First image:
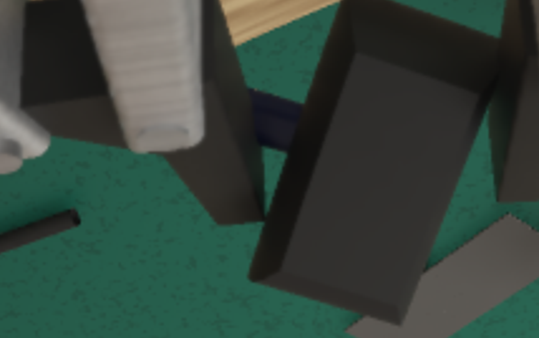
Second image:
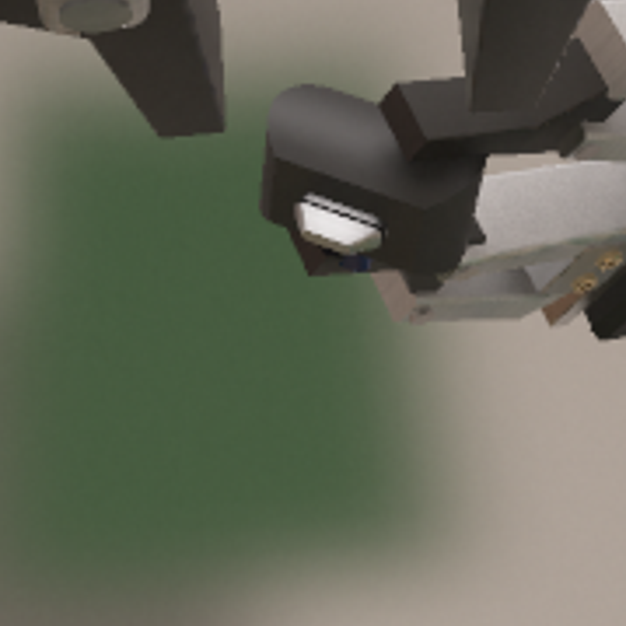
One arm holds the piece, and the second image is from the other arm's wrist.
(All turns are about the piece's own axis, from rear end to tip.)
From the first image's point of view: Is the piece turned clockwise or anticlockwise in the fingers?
Clockwise

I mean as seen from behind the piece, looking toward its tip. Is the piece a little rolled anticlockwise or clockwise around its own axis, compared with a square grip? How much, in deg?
Clockwise, 24 deg
